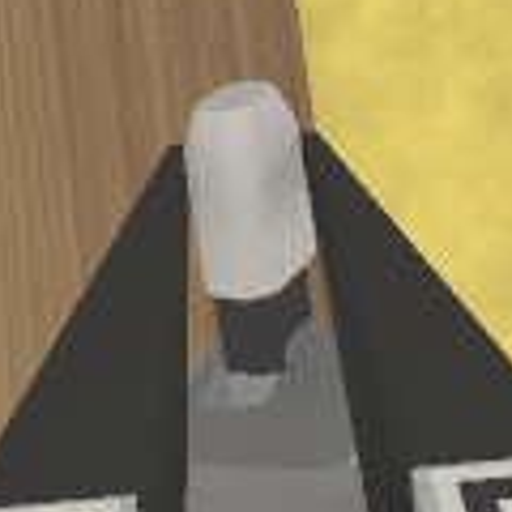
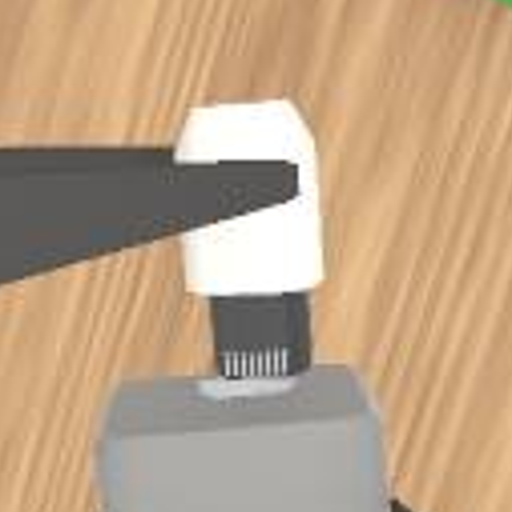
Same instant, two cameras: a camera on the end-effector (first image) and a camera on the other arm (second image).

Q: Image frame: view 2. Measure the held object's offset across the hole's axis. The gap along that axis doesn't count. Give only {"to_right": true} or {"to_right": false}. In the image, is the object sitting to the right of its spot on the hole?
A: {"to_right": true}

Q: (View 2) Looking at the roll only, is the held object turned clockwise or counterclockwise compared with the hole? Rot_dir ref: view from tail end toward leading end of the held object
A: Clockwise

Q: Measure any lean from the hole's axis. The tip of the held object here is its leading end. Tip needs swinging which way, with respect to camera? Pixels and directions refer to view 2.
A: Away from the camera.

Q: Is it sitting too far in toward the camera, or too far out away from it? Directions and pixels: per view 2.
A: Too far in toward the camera

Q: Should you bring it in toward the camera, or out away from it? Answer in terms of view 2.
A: Out away from it
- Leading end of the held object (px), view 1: (275, 352)
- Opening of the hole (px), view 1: (243, 381)
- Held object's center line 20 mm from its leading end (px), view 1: (254, 218)
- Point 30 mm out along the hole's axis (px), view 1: (218, 180)
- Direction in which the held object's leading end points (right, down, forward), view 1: [0.15, 0.98, 0.15]
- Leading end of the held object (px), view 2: (262, 370)
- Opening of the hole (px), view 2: (247, 385)
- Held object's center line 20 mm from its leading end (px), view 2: (251, 232)
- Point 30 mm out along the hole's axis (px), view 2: (230, 183)
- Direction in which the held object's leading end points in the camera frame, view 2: [0.09, 0.97, 0.21]
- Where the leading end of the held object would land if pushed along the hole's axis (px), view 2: (264, 393)
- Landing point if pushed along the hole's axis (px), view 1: (277, 374)

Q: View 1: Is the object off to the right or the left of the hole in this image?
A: The right

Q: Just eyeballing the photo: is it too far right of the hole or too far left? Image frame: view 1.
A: It's too far right.
